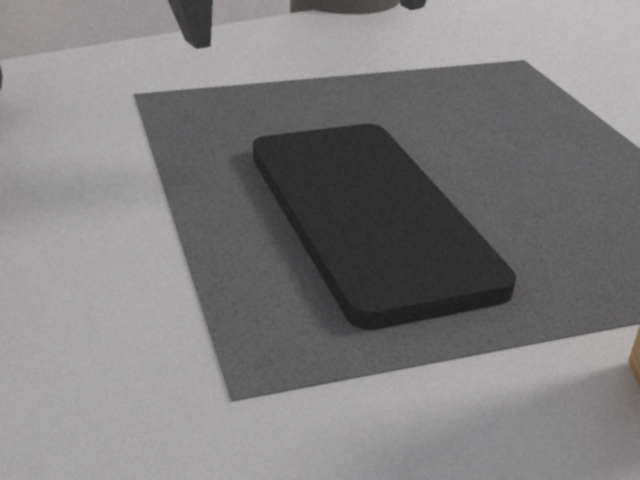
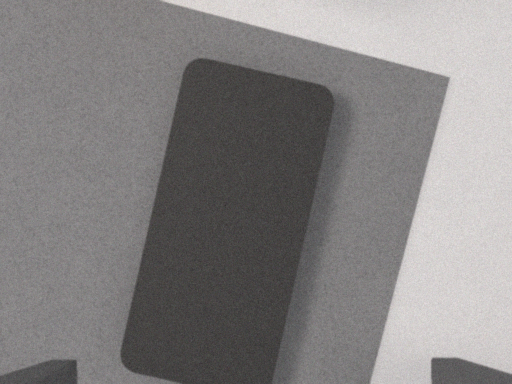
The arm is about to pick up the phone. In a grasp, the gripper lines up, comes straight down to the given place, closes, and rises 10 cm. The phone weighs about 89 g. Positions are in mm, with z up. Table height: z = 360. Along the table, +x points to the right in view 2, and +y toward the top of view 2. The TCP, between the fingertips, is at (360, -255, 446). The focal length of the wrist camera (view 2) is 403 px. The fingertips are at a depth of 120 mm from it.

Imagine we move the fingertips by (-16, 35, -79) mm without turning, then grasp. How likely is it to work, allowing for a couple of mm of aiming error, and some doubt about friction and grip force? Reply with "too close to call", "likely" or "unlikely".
too close to call
